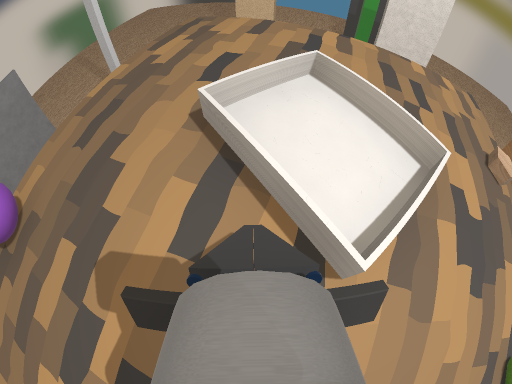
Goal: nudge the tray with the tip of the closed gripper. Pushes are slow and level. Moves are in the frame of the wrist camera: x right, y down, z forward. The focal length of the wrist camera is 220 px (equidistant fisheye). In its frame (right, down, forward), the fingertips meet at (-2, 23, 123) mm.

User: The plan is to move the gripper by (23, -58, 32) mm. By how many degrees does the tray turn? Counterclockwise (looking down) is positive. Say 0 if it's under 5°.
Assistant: -11

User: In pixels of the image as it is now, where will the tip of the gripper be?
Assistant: (285, 142)

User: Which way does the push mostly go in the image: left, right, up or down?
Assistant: up

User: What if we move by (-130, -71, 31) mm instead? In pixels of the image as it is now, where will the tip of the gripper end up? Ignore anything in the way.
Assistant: (103, 135)
